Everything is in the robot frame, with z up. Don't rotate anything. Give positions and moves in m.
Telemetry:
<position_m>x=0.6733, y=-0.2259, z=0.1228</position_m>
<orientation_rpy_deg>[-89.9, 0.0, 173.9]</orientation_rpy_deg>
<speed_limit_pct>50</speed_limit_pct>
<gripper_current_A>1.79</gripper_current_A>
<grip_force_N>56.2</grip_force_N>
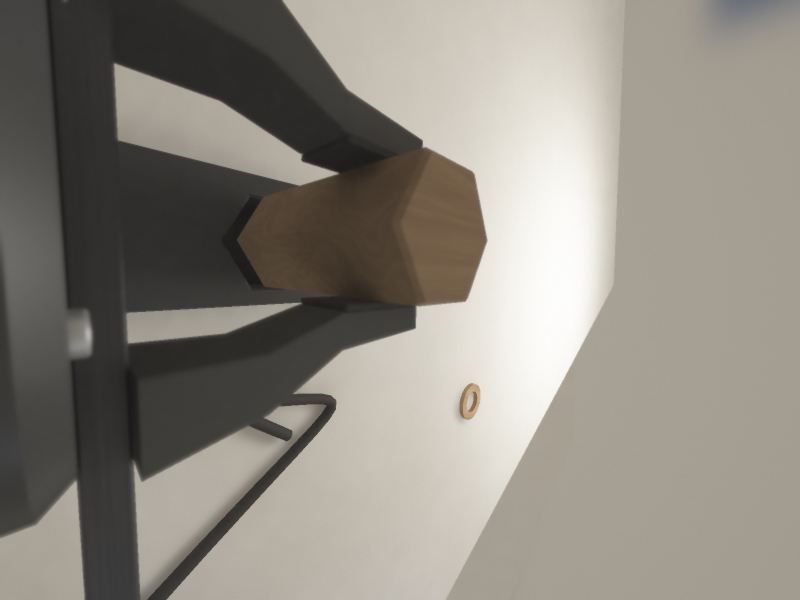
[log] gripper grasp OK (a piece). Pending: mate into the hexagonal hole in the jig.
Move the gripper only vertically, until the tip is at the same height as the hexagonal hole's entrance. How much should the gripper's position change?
x=0.0000, y=0.0000, z=-0.0088
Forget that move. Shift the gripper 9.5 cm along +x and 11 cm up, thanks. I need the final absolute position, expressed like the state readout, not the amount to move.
x=0.7683, y=-0.2259, z=0.2328
